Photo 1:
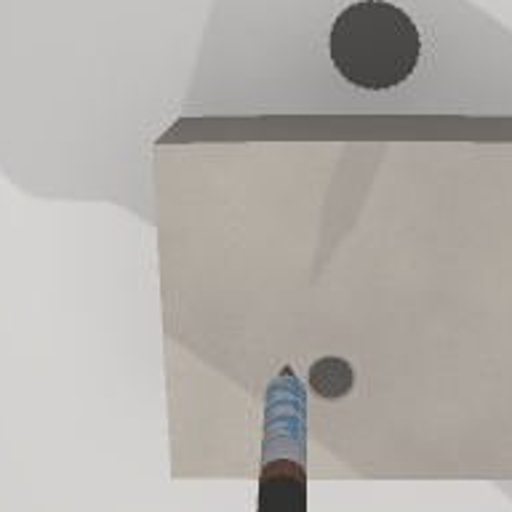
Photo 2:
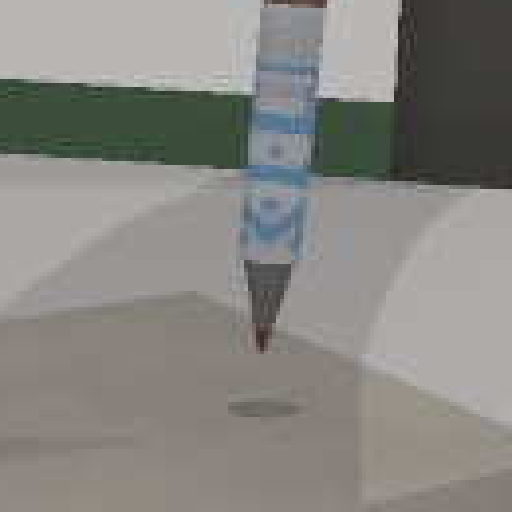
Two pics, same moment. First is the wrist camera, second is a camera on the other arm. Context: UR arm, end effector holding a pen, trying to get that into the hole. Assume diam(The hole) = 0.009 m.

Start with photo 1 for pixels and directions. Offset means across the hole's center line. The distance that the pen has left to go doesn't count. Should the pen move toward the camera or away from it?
away
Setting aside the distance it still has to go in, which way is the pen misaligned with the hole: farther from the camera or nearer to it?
Nearer
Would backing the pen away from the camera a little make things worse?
No
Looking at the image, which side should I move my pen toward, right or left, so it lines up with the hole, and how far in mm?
Right, 8.7 mm
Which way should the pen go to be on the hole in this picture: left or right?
right
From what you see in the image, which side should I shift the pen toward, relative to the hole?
The right
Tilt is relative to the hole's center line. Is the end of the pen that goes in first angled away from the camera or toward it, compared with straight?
toward
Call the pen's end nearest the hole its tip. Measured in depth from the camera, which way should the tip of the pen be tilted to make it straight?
Away from the camera
